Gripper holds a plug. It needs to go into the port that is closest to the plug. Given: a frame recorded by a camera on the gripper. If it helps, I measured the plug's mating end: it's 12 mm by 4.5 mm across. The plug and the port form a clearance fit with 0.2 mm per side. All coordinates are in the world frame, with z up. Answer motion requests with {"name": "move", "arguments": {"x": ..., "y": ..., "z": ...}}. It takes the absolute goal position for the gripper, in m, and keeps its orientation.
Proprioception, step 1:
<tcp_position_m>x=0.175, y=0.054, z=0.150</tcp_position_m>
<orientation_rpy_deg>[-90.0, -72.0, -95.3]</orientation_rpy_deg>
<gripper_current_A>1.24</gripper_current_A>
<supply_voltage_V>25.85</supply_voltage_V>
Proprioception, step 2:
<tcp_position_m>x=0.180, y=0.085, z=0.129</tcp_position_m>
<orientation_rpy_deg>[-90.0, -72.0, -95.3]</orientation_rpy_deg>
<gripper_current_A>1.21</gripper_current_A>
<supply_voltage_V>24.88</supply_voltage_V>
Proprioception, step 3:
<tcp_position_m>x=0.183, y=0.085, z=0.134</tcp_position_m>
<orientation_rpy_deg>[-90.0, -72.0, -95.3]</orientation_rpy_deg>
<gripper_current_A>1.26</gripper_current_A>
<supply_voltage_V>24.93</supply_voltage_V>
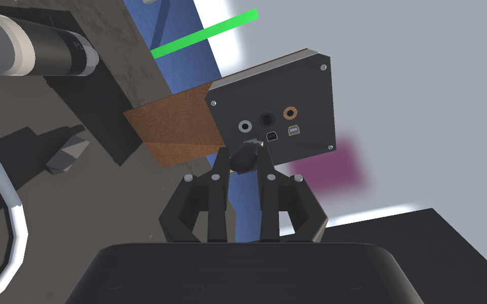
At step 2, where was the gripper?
x=0.180, y=0.085, z=0.129
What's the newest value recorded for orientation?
[-90.0, -72.0, -95.3]
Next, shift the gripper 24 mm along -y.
{"name": "move", "arguments": {"x": 0.183, "y": 0.061, "z": 0.134}}
